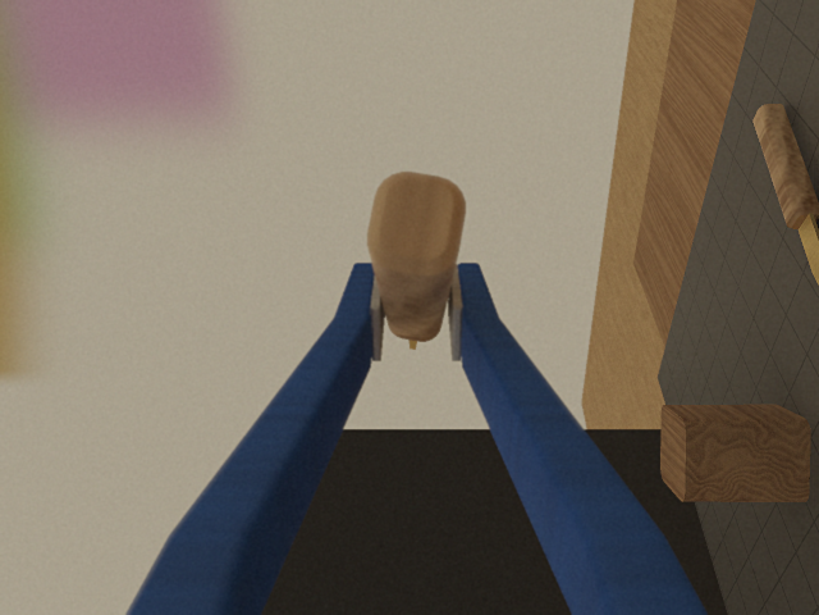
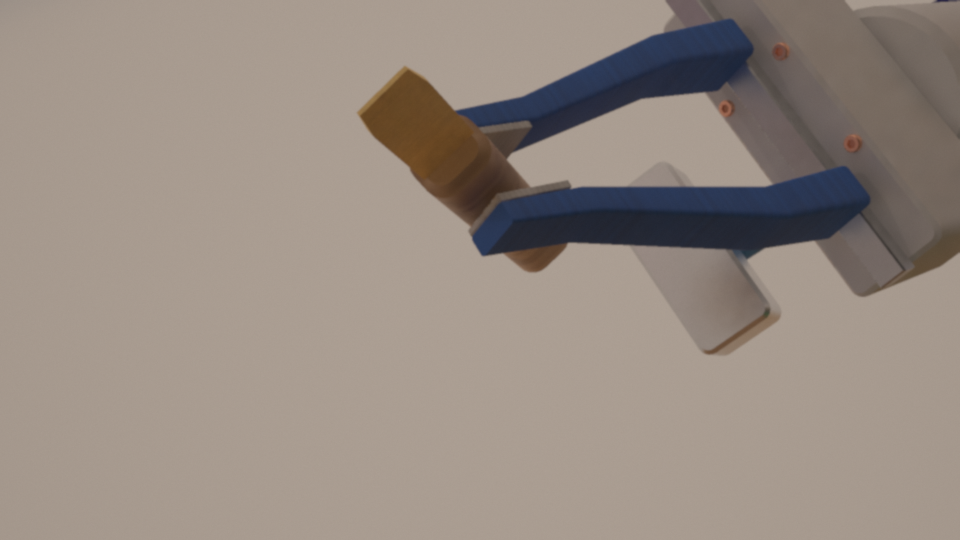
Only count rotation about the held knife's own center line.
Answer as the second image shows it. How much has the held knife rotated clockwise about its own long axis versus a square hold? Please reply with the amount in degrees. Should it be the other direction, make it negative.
-10
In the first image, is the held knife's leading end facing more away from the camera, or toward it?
Away
